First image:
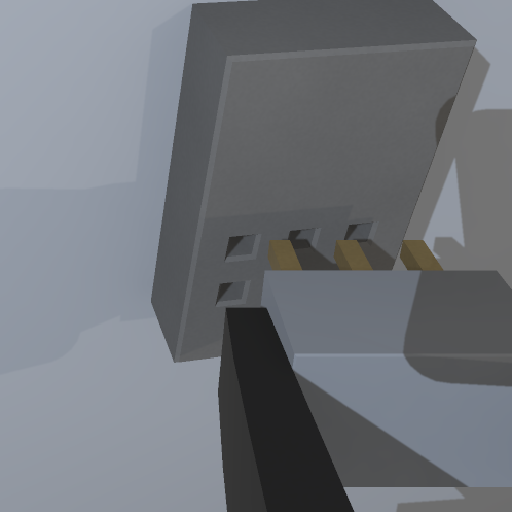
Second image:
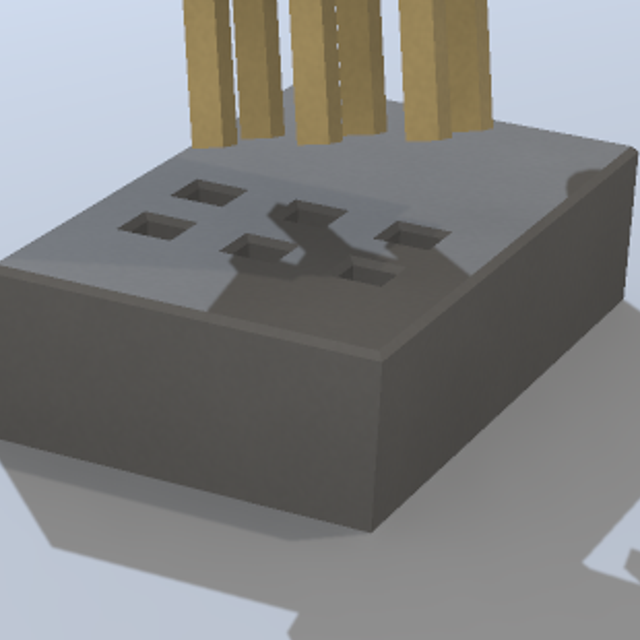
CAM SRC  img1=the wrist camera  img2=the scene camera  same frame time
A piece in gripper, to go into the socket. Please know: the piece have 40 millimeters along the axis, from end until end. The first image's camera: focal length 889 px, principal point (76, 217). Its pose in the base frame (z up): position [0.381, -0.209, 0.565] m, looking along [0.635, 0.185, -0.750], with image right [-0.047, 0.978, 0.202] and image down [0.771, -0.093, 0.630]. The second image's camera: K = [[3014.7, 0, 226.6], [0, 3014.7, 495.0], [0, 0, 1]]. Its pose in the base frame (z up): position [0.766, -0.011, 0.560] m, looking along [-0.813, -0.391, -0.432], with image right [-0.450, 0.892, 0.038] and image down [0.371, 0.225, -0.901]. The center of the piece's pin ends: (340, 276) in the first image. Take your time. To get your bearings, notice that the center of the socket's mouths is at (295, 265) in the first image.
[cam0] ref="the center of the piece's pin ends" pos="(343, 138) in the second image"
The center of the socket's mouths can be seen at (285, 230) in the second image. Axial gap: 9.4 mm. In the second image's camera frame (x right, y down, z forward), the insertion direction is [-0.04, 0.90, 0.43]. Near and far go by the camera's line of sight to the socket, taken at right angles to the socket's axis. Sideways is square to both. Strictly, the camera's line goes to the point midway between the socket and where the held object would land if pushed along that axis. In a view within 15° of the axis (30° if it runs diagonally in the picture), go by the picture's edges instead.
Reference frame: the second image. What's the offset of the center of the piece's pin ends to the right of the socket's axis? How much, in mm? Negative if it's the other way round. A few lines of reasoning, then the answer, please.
Leading end at (343, 138), socket at (285, 230)
Gap along the axis ≈ 9.4 mm
Pushed straight in, it lands at (338, 223)
Its miss has a component of 52.6 px to the right
Scale that way ≈ 9.49 px/mm
Offset = 52.6 / 9.49 = 5.5 mm
=> 5.5
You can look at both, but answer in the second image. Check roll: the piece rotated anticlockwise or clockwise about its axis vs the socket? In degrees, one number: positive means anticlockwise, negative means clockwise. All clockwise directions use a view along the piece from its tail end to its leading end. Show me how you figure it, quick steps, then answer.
Across its leading end, its midline runs from (224, 142) to (466, 134)
Matched to the socket, that would run from (225, 142) to (465, 134)
So it's rolled about 2° anticlockwise
=> 2
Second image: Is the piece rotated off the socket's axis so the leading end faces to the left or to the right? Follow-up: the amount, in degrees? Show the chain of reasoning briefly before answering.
Leading end at (343, 138)
10 mm back along its center line: (337, 42)
If it were straight, that would be at (348, 46)
The difference has a component of 10.6 px to the left
At about 9.66 px/mm, that's 10.6 / 9.66 = 1.1 mm
Its tail end leans asin(1.1 / 10) = 6° that way, so its leading end points to the right
=> Right, 6 degrees
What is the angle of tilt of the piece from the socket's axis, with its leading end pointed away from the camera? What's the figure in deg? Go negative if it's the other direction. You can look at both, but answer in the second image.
-15
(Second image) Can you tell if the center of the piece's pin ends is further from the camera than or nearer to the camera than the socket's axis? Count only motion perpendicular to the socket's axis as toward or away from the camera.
Further
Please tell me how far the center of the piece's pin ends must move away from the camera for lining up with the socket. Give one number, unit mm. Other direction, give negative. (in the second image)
-3.1
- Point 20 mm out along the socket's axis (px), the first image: (339, 340)
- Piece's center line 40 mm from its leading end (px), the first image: (412, 424)
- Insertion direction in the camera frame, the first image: [-0.20, -0.63, 0.75]
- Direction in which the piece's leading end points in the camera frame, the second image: [0.06, 0.98, 0.18]
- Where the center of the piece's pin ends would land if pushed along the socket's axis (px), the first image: (319, 243)
